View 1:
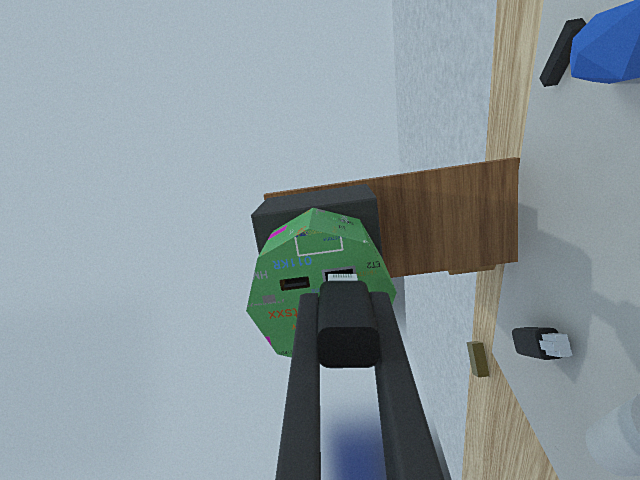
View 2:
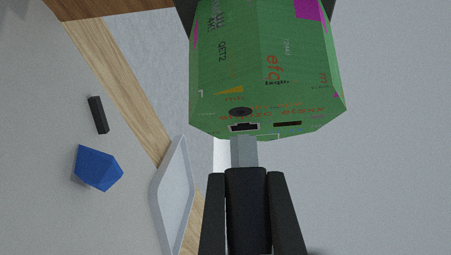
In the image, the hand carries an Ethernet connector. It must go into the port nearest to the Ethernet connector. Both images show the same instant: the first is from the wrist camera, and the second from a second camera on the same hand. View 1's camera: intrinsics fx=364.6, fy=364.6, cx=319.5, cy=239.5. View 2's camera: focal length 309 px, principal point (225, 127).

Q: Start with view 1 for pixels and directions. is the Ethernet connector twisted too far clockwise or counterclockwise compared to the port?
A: clockwise

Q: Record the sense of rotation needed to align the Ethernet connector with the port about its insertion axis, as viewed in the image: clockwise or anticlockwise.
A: anticlockwise

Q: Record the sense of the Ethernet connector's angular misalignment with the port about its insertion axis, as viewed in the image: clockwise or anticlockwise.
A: clockwise

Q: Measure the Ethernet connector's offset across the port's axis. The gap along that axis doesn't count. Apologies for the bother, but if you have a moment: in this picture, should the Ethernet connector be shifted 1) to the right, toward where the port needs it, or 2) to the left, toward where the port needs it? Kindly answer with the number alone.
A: 2

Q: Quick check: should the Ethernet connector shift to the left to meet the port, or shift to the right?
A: It should shift to the left.
